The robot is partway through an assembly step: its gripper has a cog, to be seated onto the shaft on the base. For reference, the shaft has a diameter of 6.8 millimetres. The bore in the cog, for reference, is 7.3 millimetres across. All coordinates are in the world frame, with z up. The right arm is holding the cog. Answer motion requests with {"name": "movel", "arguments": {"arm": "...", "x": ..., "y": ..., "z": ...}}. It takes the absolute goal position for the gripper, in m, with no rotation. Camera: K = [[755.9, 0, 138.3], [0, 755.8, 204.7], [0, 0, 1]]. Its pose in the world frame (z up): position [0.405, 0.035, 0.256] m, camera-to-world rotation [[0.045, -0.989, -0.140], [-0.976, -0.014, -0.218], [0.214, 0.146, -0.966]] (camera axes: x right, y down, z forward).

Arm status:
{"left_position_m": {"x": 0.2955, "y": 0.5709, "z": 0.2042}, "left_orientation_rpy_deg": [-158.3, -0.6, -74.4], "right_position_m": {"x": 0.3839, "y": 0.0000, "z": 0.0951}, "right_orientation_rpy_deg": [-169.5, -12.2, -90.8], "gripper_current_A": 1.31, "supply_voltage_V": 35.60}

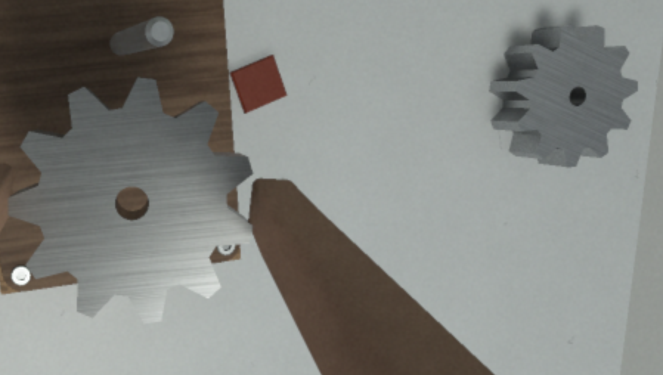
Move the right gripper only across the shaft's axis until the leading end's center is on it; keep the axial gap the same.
{"name": "movel", "arguments": {"arm": "right", "x": 0.4219, "y": -0.0062, "z": 0.0951}}

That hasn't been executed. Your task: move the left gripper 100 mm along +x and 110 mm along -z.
{"name": "movel", "arguments": {"arm": "left", "x": 0.3955, "y": 0.5709, "z": 0.0942}}

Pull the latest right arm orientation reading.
[-169.5, -12.2, -90.8]
